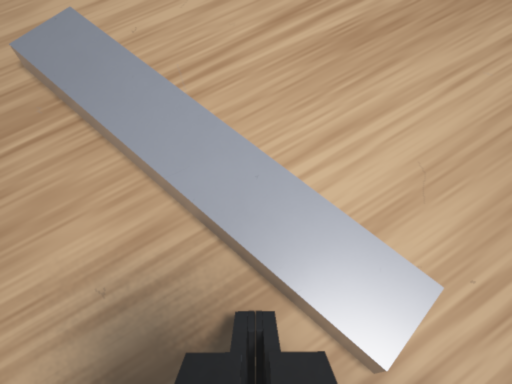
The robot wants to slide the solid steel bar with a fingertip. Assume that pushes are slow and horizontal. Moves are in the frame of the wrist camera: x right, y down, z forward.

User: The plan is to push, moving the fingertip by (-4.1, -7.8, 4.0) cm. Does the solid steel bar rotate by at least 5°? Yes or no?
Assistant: No
